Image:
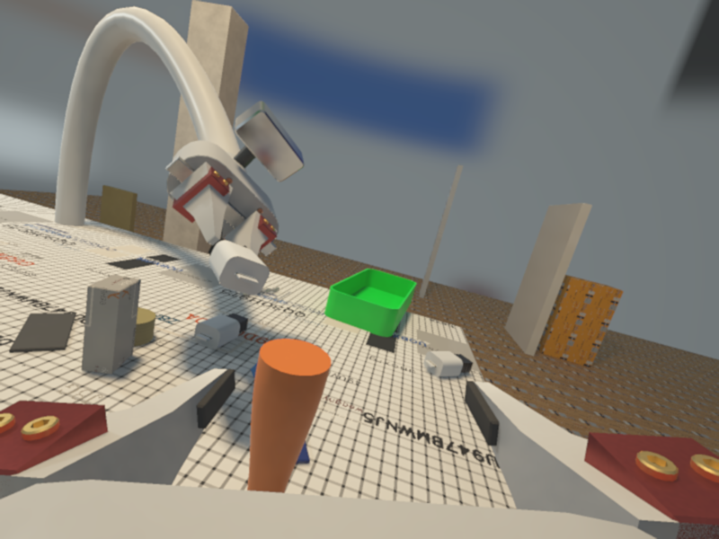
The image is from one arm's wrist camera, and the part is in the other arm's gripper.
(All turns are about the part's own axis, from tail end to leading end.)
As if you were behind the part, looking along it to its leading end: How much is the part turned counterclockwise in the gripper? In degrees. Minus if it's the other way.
-18.2
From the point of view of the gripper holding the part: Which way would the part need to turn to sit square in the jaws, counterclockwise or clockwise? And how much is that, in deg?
18.2° counterclockwise
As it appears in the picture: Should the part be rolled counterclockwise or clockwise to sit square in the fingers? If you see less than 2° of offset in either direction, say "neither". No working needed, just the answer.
Clockwise
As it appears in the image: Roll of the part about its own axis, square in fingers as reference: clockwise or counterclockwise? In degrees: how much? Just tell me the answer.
18.2° counterclockwise
